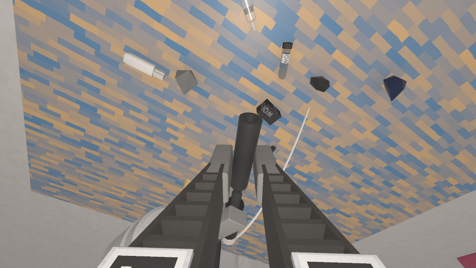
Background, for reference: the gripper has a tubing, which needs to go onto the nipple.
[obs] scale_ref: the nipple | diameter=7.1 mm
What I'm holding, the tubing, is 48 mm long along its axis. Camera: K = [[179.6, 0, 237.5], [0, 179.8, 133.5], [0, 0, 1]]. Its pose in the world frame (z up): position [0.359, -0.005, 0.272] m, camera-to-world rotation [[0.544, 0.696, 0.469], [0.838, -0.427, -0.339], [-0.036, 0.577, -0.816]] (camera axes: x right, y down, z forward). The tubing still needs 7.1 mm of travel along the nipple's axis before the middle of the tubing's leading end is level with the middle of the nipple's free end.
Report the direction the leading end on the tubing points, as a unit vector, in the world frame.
[0.77, -0.64, 0.01]
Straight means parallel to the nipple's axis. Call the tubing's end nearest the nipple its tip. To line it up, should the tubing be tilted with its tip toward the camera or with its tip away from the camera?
Tilt it 3° with its tip away from the camera.
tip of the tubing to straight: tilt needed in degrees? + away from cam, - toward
+3°
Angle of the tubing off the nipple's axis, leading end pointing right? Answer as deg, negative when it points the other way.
0
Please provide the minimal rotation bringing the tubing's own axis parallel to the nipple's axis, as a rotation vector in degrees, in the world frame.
[2, 2, 0]
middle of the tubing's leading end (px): (238,183)
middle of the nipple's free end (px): (237,190)
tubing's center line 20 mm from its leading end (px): (242,160)
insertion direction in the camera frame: [-0.11, 0.78, 0.61]
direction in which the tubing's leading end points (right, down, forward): [-0.12, 0.82, 0.57]
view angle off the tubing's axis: 40 degrees
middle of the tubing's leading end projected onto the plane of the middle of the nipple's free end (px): (237,190)
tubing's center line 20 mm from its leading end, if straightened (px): (242,162)
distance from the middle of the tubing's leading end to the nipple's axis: 0 mm
